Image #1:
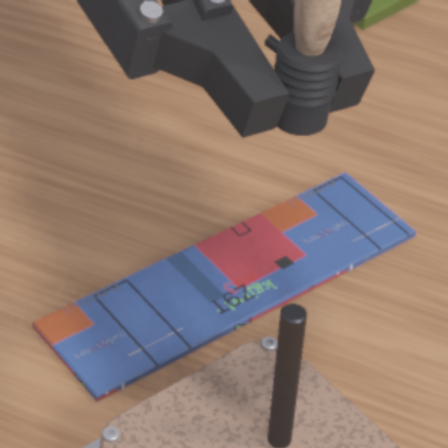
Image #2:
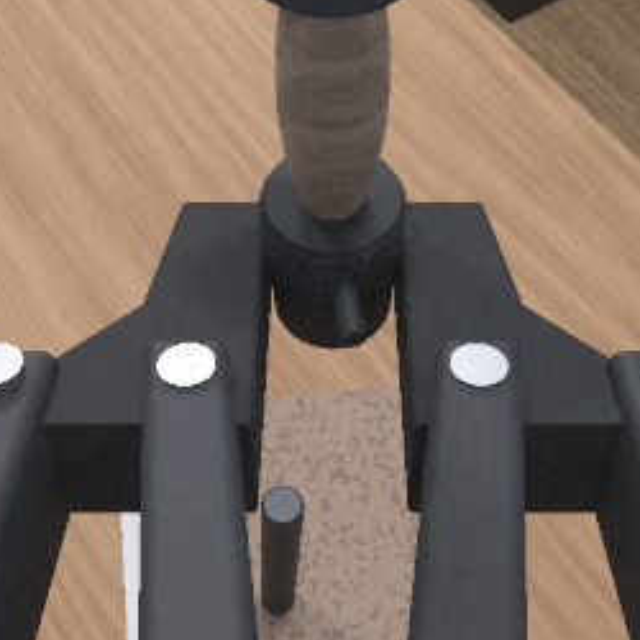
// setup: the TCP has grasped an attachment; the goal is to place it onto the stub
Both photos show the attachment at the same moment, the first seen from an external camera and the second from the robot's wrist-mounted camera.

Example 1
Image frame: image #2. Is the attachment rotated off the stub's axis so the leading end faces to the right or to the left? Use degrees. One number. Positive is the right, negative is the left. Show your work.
Leading end at x=332, y=299
30 mm back along its center line: x=332, y=101
If it were straight, that would be at x=355, y=102
The difference has a component of 22.2 px to the left
At about 12.42 px/mm, that's 22.2 / 12.42 = 1.8 mm
Its upper end leans asin(1.8 / 30) = 3° that way, so its leading end points to the right
So: 3
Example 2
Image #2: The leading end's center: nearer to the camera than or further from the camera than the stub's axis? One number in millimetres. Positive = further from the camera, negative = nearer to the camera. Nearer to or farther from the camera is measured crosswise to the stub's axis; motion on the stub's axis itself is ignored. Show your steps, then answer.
Image #2: leading end at x=332, y=299, stub at x=282, y=504
Image #1: leading end at x=298, y=119, stub at x=293, y=311
Let g be the gap along the axis, d the offset away from image #2's camera, and s the offset to the right in image #2
s ≈ 4.2 mm
In image #2 it looks 21.4 mm out along the axis: 0.36 g + 0.93 d - 0.03 s = 21.4
In image #1 it looks 40.7 mm out along the axis: 0.69 g - 0.6 d - 0.39 s = 40.7
Solving: g = 61.0 mm, d = -0.5 mm
So: -0.5
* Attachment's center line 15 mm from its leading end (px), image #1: x=308, y=59
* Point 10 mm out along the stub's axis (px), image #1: x=297, y=283
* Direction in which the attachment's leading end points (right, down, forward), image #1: [-0.08, 0.69, 0.72]
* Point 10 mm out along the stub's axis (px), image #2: x=283, y=480
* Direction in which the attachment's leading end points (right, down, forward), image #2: [0.00, 0.53, 0.85]
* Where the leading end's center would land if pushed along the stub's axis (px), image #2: x=309, y=508
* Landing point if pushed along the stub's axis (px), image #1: x=278, y=316
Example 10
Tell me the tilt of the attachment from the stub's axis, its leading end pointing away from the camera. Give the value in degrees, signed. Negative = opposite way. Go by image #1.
-2
